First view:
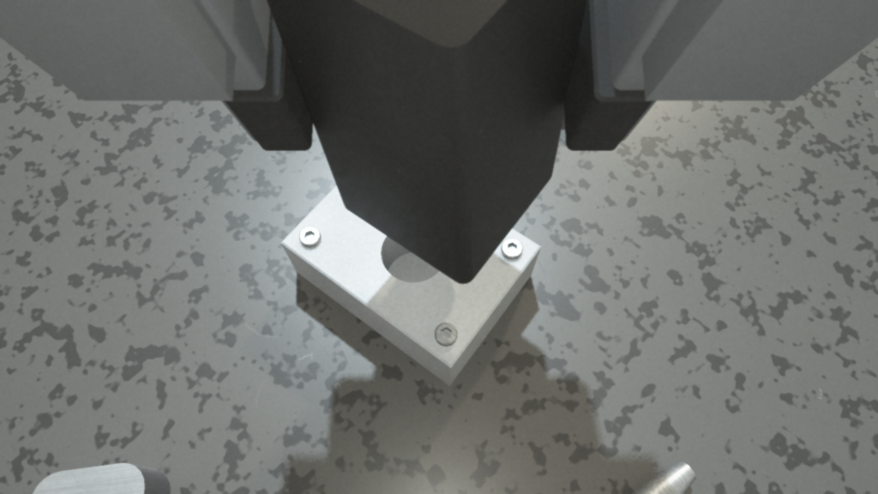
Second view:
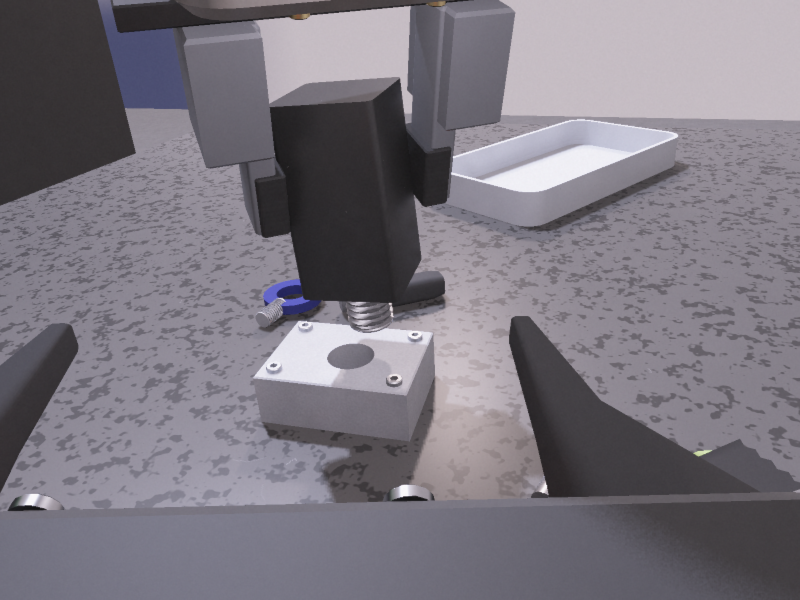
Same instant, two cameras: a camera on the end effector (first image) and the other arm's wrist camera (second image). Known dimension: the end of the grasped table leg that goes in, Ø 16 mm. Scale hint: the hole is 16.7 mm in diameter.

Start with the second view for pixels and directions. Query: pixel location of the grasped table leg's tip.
(371, 321)

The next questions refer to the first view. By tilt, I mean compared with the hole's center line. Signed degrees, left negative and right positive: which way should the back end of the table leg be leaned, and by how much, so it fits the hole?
+3°

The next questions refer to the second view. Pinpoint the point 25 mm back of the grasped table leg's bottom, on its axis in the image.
(361, 257)

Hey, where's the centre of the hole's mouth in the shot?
(350, 355)

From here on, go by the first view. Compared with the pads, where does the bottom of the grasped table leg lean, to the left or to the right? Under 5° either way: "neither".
neither

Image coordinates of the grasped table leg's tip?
(451, 226)

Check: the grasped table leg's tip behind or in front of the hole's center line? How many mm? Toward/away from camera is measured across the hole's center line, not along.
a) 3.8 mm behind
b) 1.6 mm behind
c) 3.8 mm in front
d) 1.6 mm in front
b

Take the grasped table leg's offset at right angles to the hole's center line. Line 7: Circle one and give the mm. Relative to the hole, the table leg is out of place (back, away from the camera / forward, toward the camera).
Back, away from the camera, 1.6 mm

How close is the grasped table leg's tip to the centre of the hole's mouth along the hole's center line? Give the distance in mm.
10.3 mm

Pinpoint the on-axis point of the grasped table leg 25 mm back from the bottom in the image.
(446, 167)

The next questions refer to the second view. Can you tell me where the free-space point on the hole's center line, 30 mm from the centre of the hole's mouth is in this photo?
(342, 279)

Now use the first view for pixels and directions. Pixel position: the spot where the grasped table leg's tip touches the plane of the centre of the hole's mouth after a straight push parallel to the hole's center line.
(450, 245)

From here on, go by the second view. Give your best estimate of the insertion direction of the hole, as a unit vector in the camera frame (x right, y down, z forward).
[0.06, 0.89, 0.45]

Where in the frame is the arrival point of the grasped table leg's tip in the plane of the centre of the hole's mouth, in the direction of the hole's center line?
(373, 346)

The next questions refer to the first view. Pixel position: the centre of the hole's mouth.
(413, 251)
